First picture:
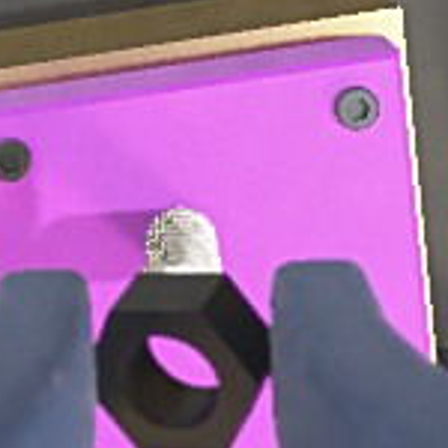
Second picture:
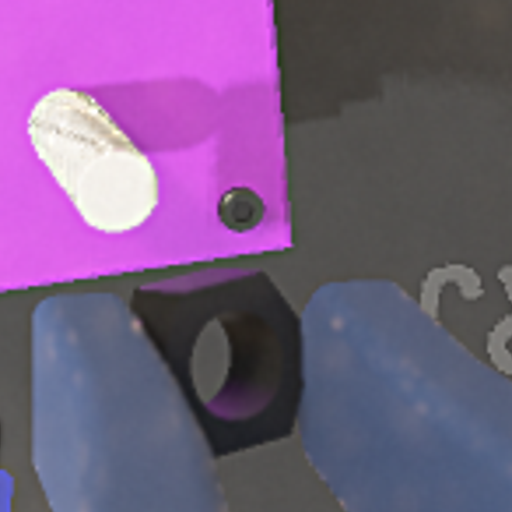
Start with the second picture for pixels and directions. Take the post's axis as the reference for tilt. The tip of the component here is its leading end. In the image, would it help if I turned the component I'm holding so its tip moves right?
Yes

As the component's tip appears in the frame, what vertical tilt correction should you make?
Tip tilted up

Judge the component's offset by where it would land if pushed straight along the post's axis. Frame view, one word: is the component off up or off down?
down

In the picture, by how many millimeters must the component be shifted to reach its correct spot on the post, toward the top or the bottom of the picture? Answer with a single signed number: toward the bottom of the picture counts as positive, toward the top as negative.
-5.2 mm

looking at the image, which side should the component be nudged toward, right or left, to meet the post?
right

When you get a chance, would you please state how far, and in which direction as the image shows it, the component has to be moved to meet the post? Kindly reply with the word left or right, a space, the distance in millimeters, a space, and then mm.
right 0.6 mm

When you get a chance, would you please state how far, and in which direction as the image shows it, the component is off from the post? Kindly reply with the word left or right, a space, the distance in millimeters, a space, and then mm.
left 0.6 mm
